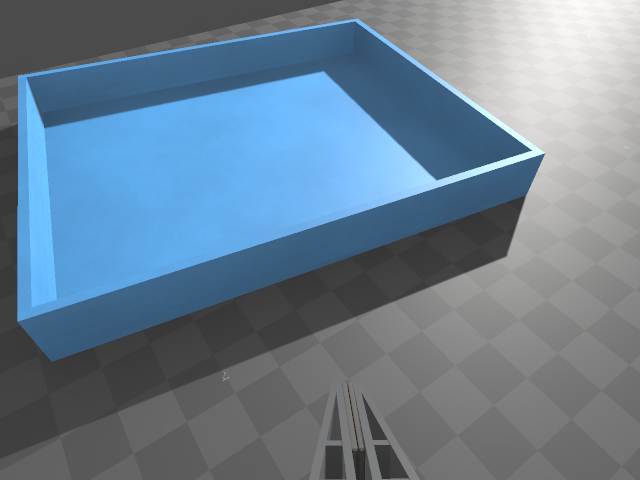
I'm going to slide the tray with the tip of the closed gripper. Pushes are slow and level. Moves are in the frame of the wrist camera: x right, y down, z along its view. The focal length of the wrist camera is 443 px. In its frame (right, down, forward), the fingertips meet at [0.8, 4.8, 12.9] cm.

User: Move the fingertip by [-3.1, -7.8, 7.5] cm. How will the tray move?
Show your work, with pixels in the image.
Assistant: The push goes from [346, 404] to [269, 175].
In the image, it goes mostly up.
The center of mass is at [257, 141]. Projected to the push's height, it's at [256, 128].
The push's line passes through the center of mass.
Pushing up, through the center of mass, slides it with almost no turn.
Answer: It slides along with almost no turn.

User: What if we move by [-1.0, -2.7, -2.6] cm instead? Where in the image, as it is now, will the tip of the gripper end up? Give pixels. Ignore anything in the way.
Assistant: [308, 331]

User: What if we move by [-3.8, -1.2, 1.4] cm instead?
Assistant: [226, 350]

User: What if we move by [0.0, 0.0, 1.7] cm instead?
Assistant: [343, 385]
